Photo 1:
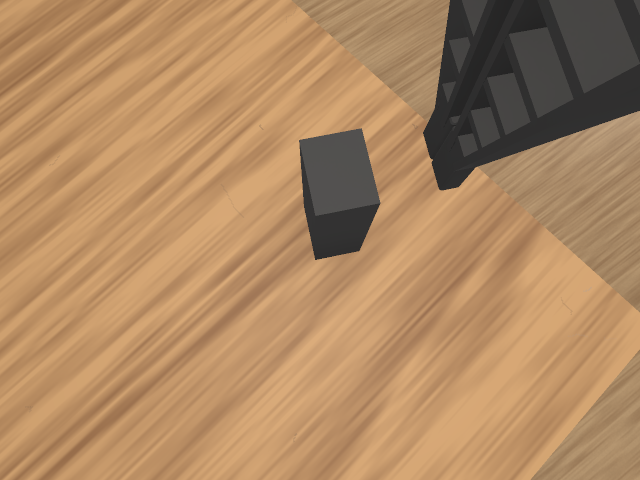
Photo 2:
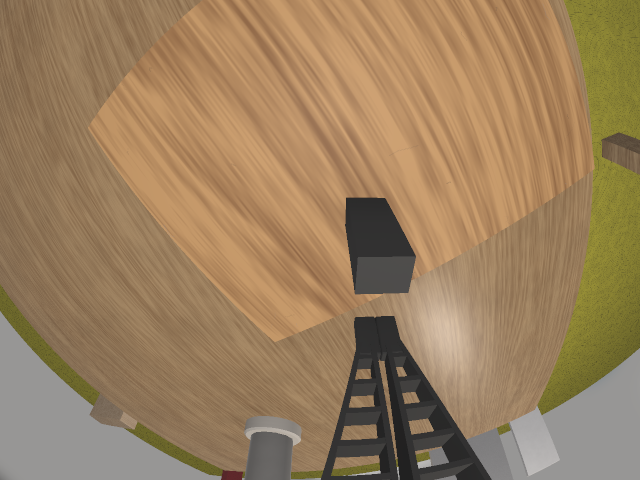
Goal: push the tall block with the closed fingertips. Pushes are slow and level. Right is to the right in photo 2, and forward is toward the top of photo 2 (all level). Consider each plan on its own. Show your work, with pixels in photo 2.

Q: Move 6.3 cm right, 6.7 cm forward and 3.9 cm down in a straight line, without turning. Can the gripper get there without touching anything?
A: Path of the gripper's tip: (374, 320) to (473, 187)
Height above the table: 6.7 cm to 2.9 cm
After 3.3 cm, a finger hits the tall block at (408, 292).
Answer: No.

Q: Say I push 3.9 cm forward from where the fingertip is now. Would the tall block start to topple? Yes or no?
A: Center of mass: (373, 237)
Path: (374, 320) to (382, 263)
The push is 6.7 cm up, and the edge of the base is 1.1 cm past the center of mass.
Tipping takes table friction over about 0.2, and most tables have more.
Answer: Yes
